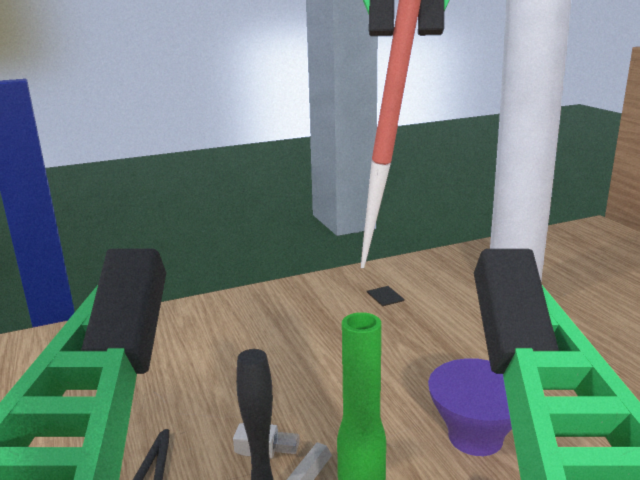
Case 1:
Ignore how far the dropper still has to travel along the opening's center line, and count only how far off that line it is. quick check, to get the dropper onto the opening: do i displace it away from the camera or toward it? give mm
toward the camera, 10 mm
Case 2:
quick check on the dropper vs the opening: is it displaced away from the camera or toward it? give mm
away from the camera, 10 mm
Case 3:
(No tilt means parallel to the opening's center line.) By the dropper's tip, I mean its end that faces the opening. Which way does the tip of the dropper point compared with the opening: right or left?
Left
